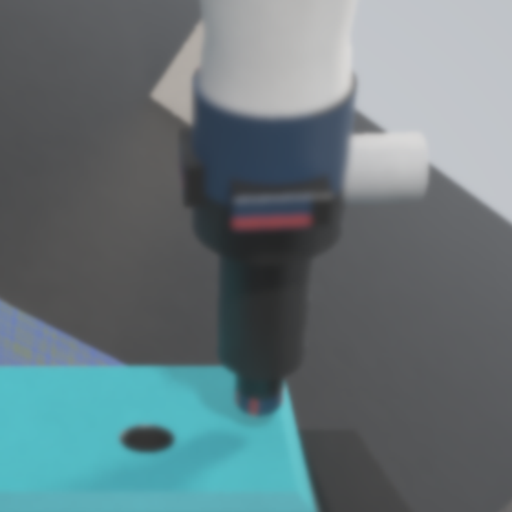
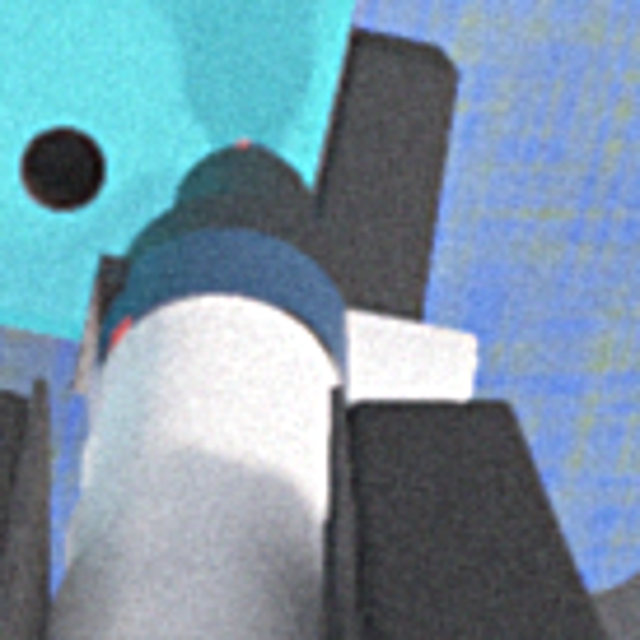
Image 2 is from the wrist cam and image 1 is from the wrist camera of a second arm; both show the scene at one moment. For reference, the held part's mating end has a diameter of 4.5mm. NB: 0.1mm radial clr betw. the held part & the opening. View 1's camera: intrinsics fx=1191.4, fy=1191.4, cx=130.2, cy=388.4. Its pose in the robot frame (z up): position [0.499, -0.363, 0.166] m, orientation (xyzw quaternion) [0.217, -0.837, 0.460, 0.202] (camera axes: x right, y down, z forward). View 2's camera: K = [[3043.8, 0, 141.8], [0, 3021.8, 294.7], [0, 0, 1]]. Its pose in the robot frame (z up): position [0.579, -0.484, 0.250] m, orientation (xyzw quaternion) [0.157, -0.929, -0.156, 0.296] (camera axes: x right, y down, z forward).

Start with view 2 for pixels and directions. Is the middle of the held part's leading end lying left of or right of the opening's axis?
Right
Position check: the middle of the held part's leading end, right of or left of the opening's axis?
Right
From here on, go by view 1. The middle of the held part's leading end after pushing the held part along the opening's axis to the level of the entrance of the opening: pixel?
[257, 425]
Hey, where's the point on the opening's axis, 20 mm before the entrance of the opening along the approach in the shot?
[148, 233]
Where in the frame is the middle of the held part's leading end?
[258, 401]
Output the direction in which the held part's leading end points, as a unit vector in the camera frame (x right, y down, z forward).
[0.03, 0.76, 0.64]
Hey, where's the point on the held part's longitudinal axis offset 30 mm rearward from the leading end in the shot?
[273, 100]
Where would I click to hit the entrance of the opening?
[147, 438]
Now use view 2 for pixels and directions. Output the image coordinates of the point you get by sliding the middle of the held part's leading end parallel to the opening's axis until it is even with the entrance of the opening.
[246, 168]
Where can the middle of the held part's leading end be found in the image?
[248, 176]
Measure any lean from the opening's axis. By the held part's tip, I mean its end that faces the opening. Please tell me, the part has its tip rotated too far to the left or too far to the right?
Too far to the right.
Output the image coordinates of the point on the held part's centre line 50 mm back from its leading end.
[194, 593]
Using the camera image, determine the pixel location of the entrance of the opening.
[62, 169]
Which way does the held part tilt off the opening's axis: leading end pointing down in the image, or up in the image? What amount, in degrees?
Up, 10 degrees
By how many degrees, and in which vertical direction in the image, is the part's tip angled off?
10° up
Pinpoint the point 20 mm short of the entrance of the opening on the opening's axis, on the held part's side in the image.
[51, 236]
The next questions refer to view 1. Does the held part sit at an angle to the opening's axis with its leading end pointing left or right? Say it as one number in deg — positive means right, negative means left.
1
